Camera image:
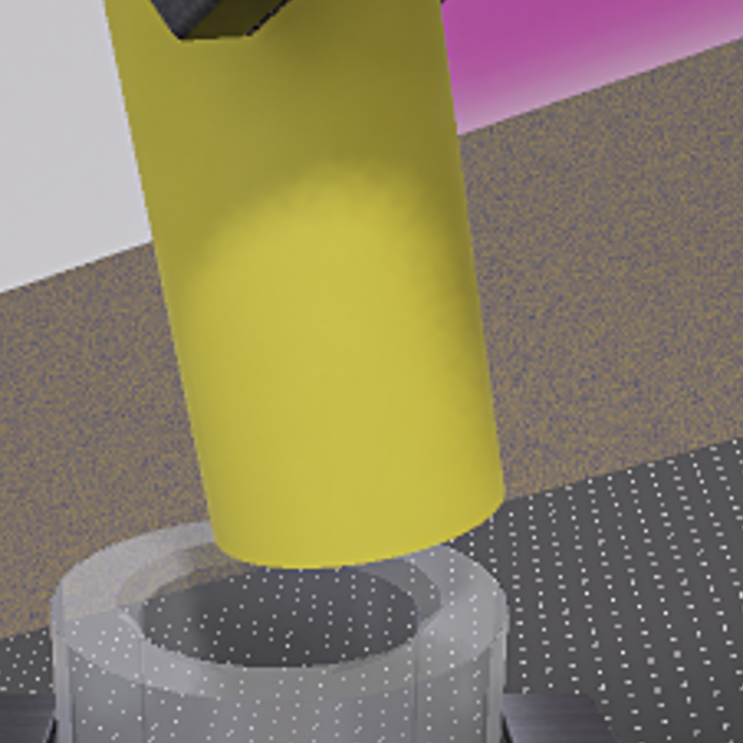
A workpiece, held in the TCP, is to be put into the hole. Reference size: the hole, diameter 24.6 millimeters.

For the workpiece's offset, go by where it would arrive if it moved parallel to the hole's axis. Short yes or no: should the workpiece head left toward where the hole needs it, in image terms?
Yes

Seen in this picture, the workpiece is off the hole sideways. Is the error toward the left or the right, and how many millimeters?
Toward the right, 7 mm

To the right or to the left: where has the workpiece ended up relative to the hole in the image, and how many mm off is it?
To the right, 7 mm

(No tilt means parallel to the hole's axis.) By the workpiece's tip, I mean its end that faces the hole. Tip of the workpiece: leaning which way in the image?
Right

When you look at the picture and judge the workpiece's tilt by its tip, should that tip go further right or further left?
The tip should go further left.

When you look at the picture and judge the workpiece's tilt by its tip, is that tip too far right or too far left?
The tip is too far right.

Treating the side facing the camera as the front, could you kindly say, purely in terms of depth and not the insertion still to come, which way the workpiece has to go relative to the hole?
Toward the back

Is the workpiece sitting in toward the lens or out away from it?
in

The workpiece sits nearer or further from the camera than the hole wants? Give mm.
Nearer, 2 mm.
